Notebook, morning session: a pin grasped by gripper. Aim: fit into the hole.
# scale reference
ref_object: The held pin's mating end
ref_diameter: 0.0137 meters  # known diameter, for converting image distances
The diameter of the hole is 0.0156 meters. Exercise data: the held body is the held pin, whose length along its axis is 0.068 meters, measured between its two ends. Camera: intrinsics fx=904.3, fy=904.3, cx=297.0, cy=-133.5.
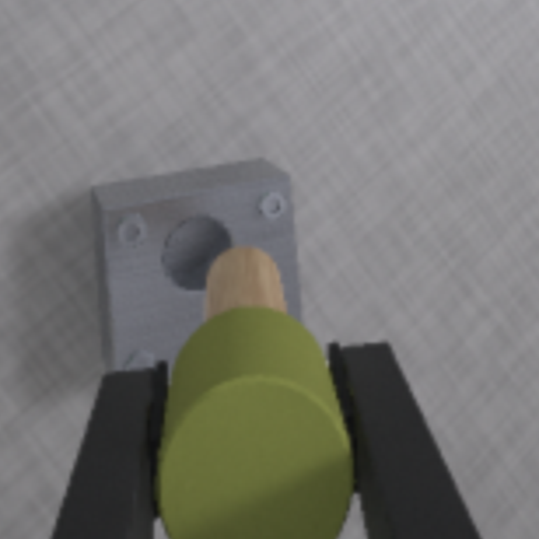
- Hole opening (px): (199, 255)
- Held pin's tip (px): (243, 284)
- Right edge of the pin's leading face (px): (280, 283)
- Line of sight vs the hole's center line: 20 deg
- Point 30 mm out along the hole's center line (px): (234, 298)
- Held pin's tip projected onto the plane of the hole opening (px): (200, 235)

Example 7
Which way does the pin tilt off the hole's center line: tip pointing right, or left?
Right

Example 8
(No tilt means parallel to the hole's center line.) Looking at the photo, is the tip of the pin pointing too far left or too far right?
It's pointing too far right.

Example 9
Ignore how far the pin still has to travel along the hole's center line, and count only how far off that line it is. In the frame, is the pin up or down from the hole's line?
It's up from the line in the frame.

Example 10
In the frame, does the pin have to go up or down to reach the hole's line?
It has to go down in the frame.

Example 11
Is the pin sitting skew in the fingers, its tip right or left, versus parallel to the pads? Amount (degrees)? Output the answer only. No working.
0 deg
